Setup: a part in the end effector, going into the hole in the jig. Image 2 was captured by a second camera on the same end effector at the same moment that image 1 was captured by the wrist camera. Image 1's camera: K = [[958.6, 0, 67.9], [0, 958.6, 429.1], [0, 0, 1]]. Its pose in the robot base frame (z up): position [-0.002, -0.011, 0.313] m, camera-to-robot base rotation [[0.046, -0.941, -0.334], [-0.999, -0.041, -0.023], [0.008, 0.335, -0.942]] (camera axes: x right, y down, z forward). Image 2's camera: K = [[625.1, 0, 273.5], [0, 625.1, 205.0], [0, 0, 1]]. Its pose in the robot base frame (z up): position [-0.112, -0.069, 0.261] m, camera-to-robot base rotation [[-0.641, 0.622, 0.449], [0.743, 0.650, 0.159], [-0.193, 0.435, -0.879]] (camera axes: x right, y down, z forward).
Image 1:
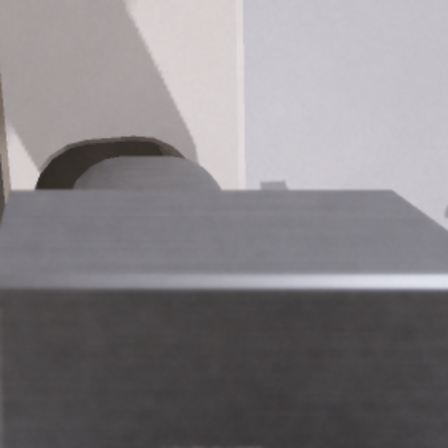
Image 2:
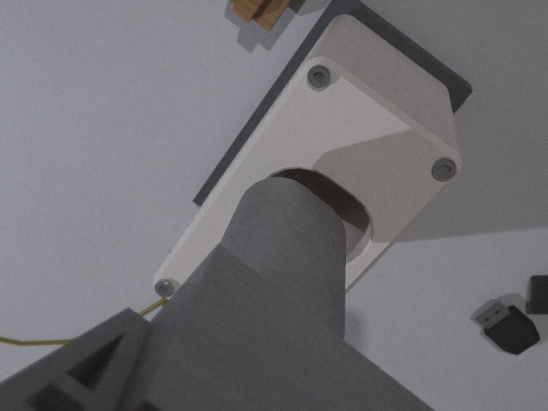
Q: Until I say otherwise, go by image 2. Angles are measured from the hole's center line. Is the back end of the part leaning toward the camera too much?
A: Yes
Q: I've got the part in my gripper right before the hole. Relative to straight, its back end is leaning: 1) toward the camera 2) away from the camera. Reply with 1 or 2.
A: 1
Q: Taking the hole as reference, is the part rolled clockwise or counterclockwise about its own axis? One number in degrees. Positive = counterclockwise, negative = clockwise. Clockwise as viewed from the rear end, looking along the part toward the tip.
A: -4
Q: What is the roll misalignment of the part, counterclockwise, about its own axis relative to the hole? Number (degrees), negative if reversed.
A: -4
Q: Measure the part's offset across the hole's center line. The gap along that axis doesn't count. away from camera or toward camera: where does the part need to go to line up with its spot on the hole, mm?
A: away from camera, 2.4 mm
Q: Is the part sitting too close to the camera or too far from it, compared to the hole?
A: Too close
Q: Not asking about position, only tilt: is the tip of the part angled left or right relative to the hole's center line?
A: Left
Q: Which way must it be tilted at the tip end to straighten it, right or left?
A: right
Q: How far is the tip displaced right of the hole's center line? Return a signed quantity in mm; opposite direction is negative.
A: -5.6
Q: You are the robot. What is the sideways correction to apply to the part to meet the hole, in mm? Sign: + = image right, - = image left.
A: +5.6 mm
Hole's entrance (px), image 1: (114, 207)
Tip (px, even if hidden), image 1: (144, 213)
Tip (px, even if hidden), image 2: (291, 225)
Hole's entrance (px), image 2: (312, 220)
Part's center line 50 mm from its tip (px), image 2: (272, 311)
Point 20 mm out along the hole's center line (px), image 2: (302, 252)
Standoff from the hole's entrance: 11.5 mm
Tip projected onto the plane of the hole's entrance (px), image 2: (297, 208)
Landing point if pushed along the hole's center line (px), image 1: (140, 207)
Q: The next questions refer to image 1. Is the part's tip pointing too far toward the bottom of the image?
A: No
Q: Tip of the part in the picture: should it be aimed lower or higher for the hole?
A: lower
